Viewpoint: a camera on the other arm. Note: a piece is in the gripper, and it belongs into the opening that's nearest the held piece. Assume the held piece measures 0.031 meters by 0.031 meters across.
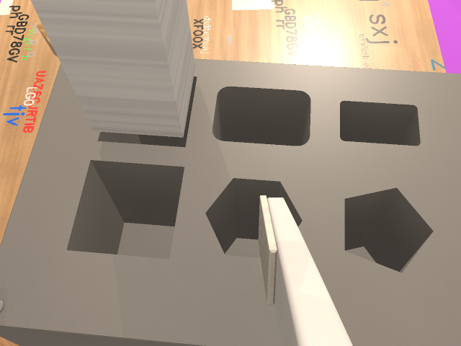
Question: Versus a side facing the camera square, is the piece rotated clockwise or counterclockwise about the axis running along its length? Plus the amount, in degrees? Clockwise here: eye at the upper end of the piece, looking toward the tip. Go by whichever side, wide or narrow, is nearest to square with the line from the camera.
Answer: 23° clockwise
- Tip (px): x=146, y=97
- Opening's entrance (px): x=149, y=107
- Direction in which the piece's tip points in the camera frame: [0.03, 0.48, 0.88]
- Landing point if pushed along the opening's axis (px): x=149, y=107
